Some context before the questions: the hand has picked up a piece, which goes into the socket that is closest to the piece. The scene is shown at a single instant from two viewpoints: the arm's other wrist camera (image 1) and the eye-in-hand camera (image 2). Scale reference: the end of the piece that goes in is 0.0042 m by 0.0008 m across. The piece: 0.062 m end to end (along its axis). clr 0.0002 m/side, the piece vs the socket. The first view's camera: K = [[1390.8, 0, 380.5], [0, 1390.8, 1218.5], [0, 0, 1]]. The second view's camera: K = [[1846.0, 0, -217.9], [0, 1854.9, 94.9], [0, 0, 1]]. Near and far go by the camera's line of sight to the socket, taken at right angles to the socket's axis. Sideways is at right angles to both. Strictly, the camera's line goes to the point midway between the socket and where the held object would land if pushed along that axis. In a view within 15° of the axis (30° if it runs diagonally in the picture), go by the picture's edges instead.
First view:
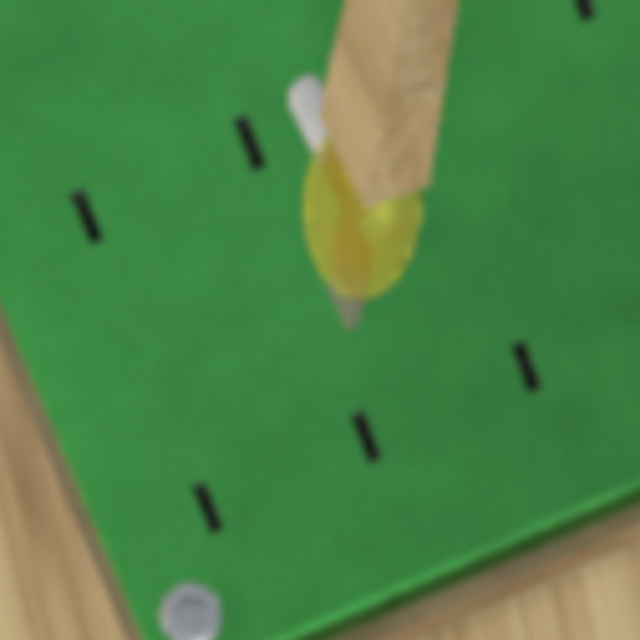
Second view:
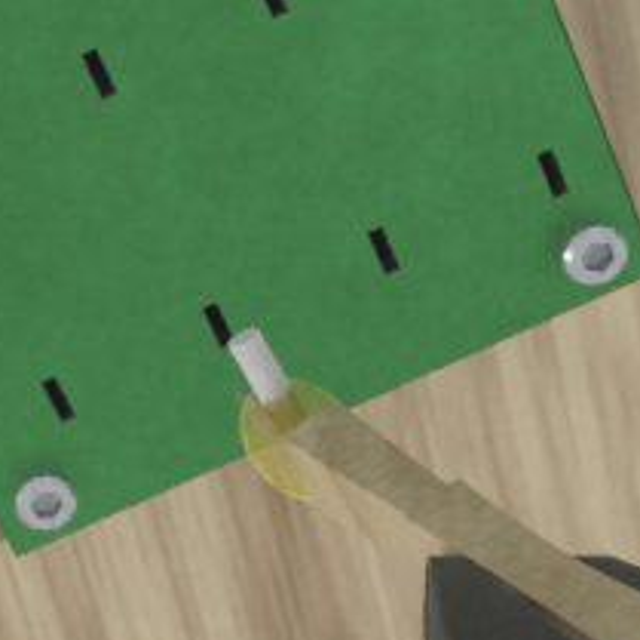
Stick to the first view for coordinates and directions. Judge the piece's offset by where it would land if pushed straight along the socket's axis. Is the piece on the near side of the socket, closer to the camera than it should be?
No
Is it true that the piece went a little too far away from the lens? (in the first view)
Yes
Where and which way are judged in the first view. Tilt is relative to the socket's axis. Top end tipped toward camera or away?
away
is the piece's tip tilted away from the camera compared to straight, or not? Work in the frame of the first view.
no
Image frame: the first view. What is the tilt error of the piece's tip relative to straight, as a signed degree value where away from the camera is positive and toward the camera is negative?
-13°
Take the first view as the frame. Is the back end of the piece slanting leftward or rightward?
It slants rightward.
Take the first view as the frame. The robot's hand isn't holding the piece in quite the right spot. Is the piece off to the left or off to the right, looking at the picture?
It's off to the left.
